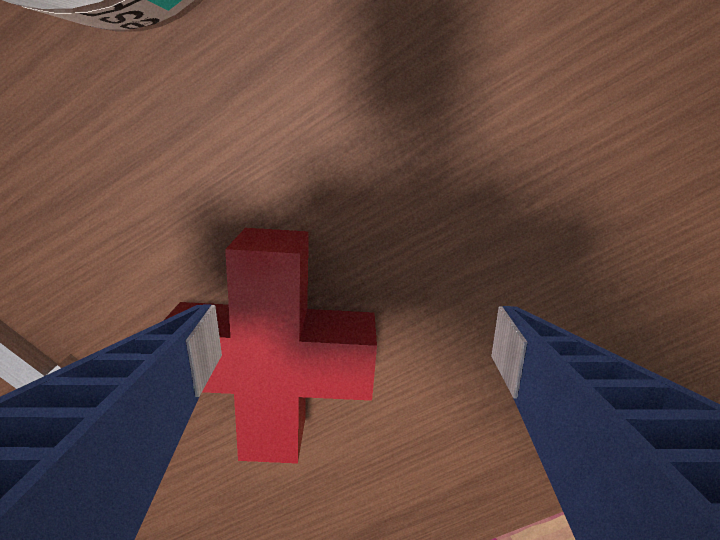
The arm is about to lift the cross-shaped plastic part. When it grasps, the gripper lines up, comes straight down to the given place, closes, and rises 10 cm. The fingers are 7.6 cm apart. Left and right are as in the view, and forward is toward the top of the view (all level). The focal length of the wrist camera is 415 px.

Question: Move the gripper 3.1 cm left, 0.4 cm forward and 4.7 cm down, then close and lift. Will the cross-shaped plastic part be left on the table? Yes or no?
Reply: No

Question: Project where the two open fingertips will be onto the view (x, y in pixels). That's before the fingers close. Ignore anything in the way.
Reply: [175, 258] and [377, 259]

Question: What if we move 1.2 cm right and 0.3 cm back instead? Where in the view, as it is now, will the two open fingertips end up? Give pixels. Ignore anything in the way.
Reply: [261, 338] and [535, 339]

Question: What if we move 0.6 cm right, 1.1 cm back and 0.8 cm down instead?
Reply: [251, 348] and [502, 349]
